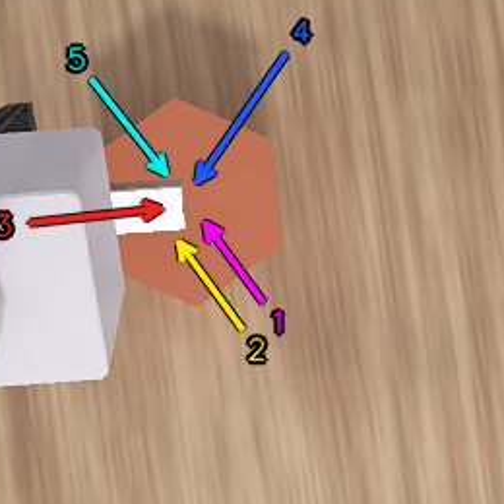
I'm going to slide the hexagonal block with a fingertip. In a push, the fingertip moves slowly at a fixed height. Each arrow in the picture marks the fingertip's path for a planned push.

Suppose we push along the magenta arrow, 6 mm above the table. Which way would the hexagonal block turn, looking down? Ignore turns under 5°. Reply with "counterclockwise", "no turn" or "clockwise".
no turn
